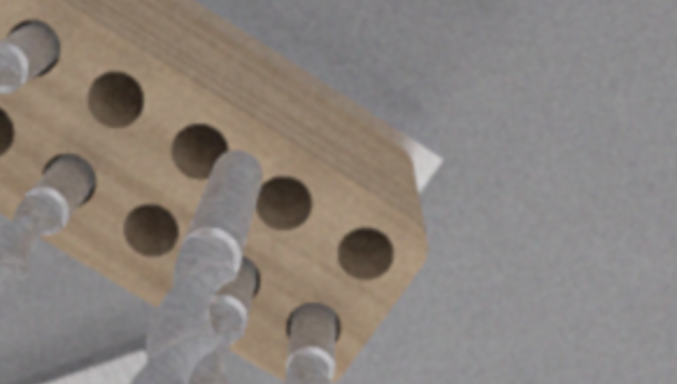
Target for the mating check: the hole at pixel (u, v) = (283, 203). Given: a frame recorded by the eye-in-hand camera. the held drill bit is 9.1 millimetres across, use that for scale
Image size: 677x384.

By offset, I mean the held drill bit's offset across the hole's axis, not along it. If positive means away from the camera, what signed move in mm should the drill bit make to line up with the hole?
+7 mm
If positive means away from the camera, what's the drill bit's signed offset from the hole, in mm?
-7 mm
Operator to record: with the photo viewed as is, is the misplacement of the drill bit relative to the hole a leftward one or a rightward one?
Leftward
